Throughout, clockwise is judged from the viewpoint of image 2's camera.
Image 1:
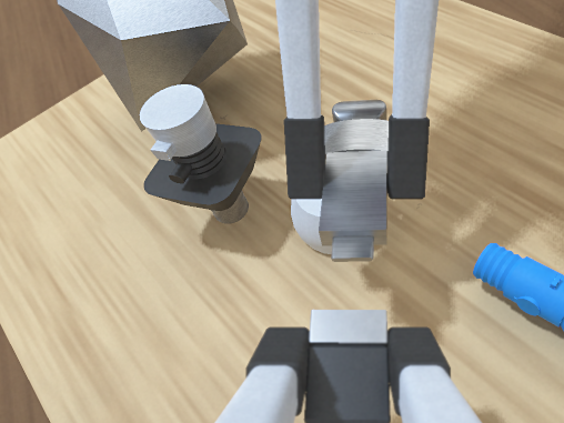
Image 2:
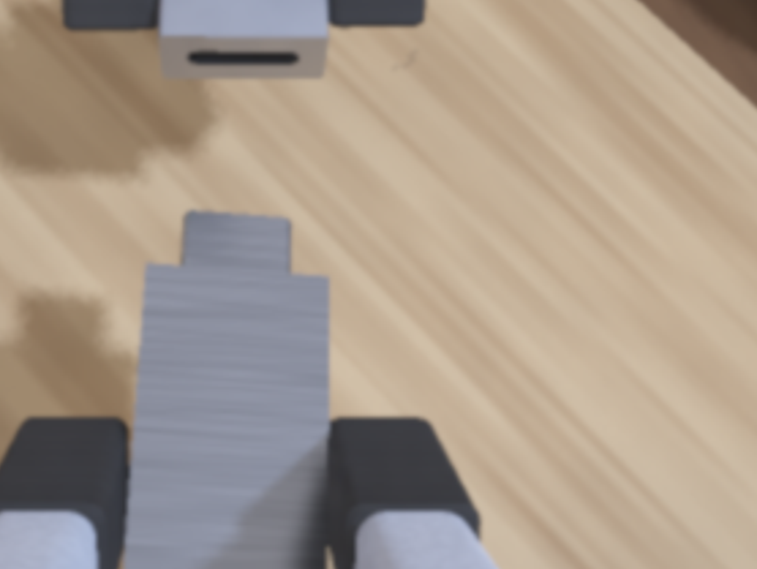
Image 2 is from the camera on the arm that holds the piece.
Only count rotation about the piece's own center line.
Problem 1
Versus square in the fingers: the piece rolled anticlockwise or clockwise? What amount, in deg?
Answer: Clockwise, 5°

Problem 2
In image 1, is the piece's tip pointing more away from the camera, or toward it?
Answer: Toward

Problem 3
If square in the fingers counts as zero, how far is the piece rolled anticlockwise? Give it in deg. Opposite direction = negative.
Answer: -5
